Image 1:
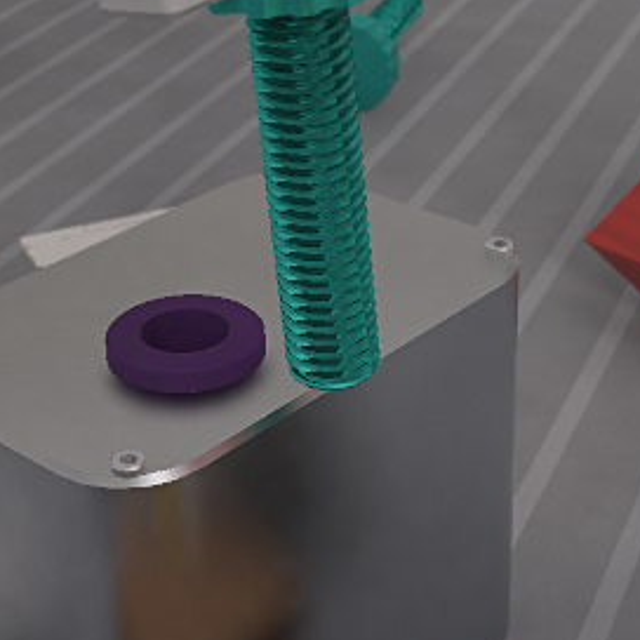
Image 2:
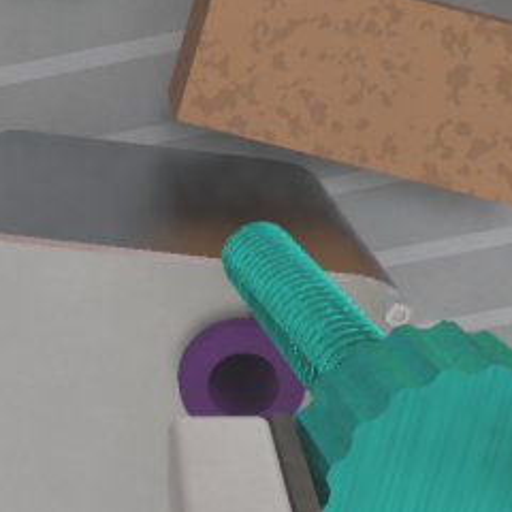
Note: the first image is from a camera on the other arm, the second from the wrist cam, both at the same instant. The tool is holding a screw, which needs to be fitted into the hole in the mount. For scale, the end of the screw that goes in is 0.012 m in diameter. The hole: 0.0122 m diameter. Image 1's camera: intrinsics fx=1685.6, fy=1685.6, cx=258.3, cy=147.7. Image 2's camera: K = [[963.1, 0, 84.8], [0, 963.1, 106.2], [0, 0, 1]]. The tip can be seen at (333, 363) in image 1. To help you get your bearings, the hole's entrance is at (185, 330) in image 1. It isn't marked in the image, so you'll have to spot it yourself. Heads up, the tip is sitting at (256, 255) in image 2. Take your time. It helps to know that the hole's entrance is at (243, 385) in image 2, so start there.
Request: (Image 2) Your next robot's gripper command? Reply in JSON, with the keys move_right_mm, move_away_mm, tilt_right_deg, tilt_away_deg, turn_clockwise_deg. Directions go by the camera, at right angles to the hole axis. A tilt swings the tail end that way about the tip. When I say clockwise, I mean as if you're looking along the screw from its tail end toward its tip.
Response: {"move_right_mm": -9.0, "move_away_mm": 22.9, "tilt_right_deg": -8, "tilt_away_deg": -2, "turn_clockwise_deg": 0}
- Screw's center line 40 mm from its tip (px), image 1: (304, 81)
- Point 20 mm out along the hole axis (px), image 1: (176, 194)
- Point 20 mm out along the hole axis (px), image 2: (263, 455)
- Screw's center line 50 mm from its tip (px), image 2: (396, 423)
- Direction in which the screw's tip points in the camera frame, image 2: [-0.13, -0.22, 0.97]
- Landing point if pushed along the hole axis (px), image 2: (253, 248)
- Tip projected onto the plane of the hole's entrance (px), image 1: (334, 383)

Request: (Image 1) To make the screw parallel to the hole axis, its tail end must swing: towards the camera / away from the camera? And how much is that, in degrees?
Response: Away, 7°
